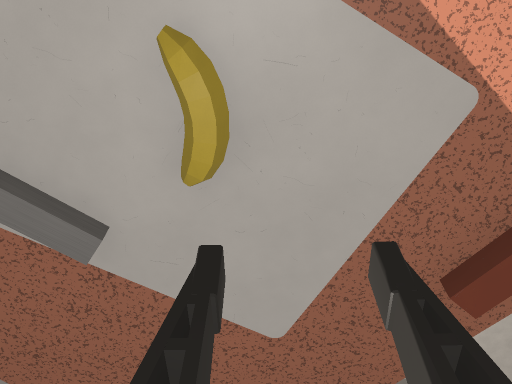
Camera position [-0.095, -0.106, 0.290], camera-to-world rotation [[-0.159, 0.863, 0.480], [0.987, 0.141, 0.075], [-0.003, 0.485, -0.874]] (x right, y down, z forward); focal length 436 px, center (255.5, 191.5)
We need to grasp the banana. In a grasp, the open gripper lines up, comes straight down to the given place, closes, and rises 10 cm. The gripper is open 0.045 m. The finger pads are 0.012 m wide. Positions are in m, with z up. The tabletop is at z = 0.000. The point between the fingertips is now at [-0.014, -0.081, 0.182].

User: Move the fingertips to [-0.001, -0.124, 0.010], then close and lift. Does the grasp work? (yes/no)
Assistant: yes

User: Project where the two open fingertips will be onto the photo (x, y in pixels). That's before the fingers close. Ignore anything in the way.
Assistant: [174, 107] and [242, 105]

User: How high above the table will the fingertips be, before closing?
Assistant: 0.010 m

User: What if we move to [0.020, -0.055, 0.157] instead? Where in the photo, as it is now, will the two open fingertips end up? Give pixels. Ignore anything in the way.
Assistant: [280, 296] and [392, 294]

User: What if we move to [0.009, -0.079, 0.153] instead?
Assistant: [227, 261] and [341, 258]

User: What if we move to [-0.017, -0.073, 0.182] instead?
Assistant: [249, 259] and [395, 256]

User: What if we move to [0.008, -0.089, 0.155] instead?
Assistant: [201, 260] and [318, 257]

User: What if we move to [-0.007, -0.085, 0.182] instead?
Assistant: [209, 277] and [351, 274]

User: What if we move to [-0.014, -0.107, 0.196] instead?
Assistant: [127, 283] and [289, 280]

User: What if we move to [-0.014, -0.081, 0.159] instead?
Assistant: [228, 221] and [354, 219]
